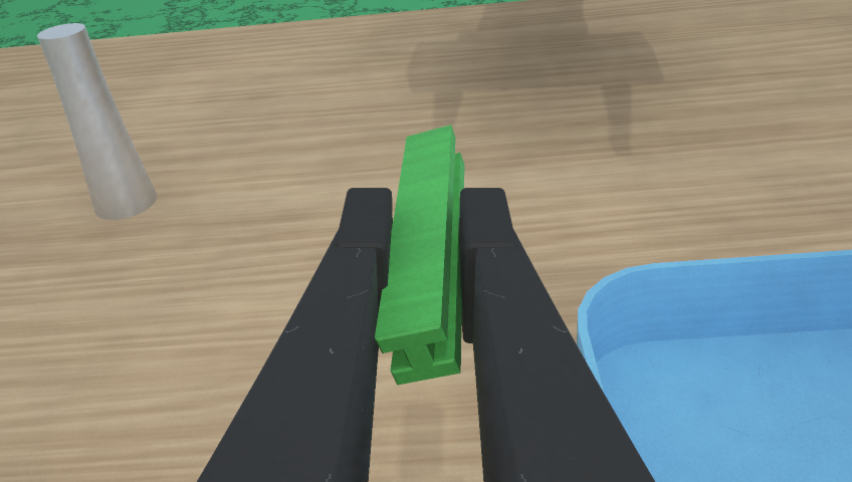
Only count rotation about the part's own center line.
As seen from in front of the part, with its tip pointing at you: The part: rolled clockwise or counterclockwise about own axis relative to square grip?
clockwise
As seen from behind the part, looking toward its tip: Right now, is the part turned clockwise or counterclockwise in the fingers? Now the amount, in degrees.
17.9° counterclockwise
